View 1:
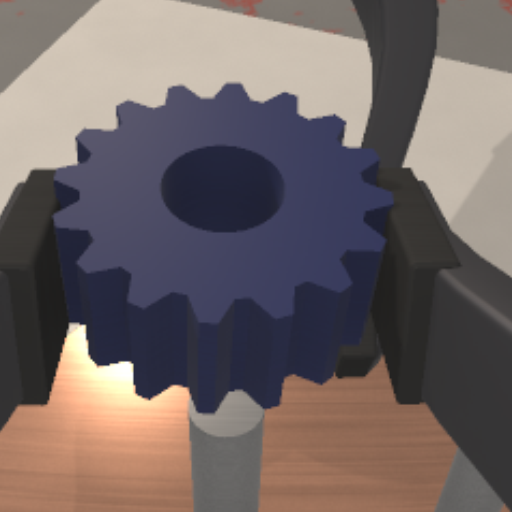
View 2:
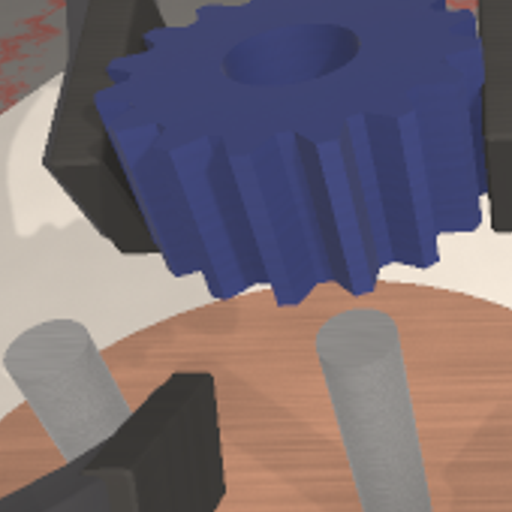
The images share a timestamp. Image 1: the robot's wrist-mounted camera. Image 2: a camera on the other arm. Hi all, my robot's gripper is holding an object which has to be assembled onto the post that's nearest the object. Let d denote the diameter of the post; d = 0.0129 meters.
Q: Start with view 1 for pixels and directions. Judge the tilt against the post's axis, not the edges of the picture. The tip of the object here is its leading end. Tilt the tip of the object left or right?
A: Right
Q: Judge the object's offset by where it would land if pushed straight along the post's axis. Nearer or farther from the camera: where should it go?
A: nearer
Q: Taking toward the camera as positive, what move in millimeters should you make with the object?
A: 1.5 mm
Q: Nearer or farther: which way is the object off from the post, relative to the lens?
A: Farther
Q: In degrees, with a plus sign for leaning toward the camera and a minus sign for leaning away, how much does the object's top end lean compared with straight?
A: +3°
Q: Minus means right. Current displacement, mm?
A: 1.1 mm
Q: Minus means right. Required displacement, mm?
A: -1.1 mm
